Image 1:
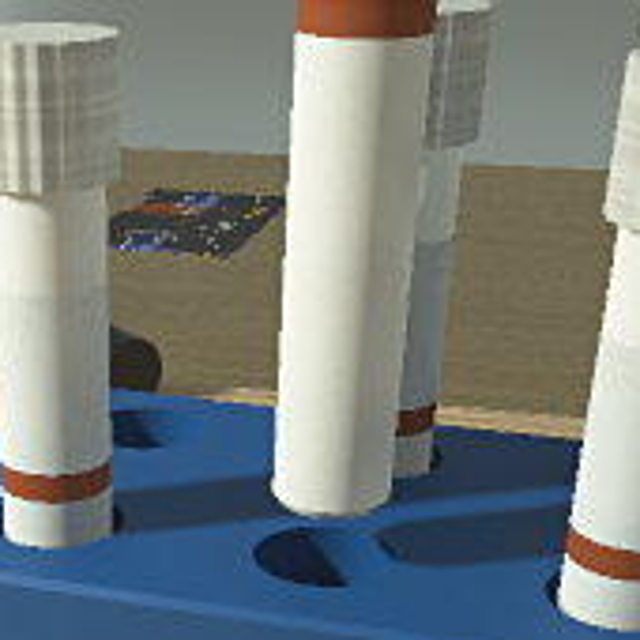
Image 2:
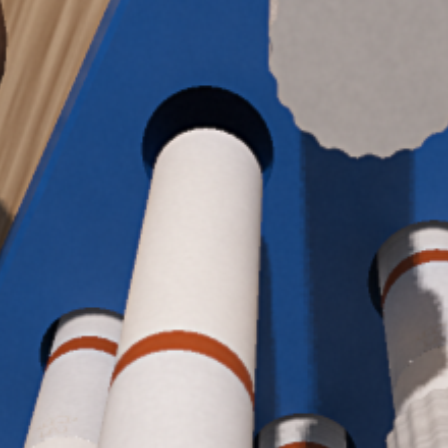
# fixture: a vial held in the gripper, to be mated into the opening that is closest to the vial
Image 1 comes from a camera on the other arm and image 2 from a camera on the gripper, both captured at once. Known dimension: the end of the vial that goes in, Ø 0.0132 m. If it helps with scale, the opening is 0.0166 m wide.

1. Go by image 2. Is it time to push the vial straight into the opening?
Yes. It's lined up and straight, so slide it straight in.
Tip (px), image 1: (330, 497)
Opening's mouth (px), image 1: (323, 555)
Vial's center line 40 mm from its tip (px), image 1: (358, 125)
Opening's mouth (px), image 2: (207, 154)
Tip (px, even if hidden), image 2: (208, 181)
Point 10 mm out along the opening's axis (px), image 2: (203, 187)
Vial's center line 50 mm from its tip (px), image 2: (181, 403)
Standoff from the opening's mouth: 7.0 mm
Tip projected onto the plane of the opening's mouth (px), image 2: (210, 158)
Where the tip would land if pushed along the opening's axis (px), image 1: (327, 553)
